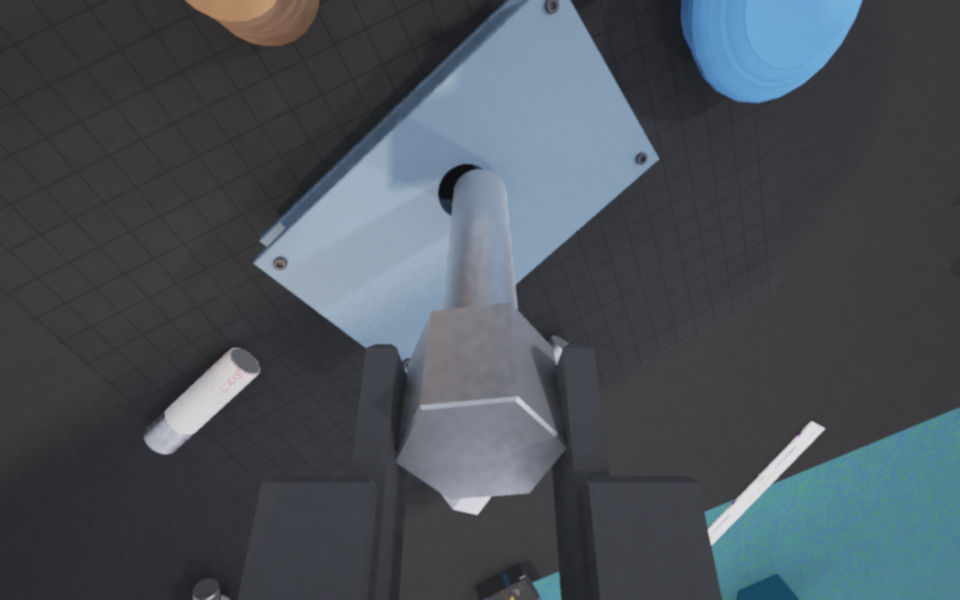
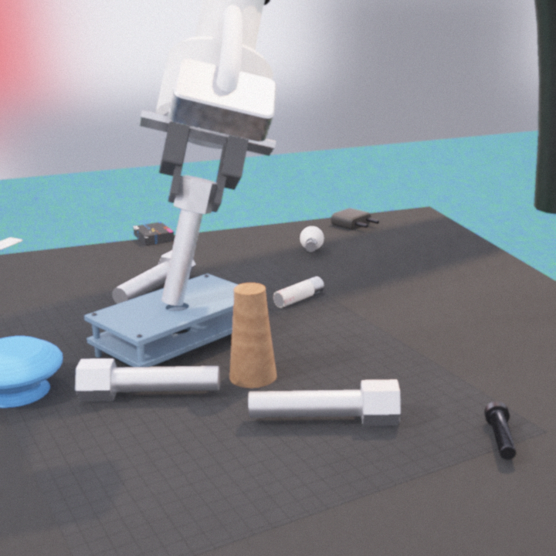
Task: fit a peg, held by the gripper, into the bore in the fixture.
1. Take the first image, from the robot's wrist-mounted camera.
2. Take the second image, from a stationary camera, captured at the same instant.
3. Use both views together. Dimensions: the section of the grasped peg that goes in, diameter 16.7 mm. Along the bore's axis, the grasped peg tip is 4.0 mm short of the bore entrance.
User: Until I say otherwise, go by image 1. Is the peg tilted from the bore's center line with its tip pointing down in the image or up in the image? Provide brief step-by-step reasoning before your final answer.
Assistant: Tip at [479, 194]
50 mm back along its center line: [479, 286]
If it were straight, that would be at [538, 254]
The difference has a component of 29.2 px down in the image
At about 3.85 px/mm, that's 29.2 / 3.85 = 7.6 mm
Its back end leans asin(7.6 / 50) = 9° that way, so its tip points up in the image
Final answer: up
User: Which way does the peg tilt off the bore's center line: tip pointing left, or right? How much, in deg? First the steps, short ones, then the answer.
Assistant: Tip at [479, 194]
50 mm back along its center line: [479, 286]
If it were straight, that would be at [538, 254]
The difference has a component of 54.7 px left
At about 4.06 px/mm, that's 54.7 / 4.06 = 13.5 mm
Its back end leans asin(13.5 / 50) = 16° that way, so its tip points right
Final answer: right, 16°
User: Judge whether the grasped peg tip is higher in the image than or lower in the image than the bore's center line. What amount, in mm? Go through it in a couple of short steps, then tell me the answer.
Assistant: Tip at [479, 194], bore at [465, 192]
Gap along the axis ≈ 4.0 mm
Pushed straight in, it lands at [476, 190]
Its miss has a component of 0.6 px up in the image
Scale that way ≈ 3.03 px/mm
Offset = 0.6 / 3.03 = 0.2 mm
Final answer: higher, 0.2 mm
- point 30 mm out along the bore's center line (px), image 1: [493, 223]
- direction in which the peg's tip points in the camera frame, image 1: [0.00, -0.61, 0.80]
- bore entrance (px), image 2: [177, 306]
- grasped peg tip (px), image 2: [172, 302]
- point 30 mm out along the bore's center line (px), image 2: [174, 270]
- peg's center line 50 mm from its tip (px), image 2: [186, 239]
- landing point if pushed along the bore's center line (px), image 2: [172, 307]
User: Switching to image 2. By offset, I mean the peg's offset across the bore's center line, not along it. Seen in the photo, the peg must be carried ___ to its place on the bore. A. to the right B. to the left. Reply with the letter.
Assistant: A
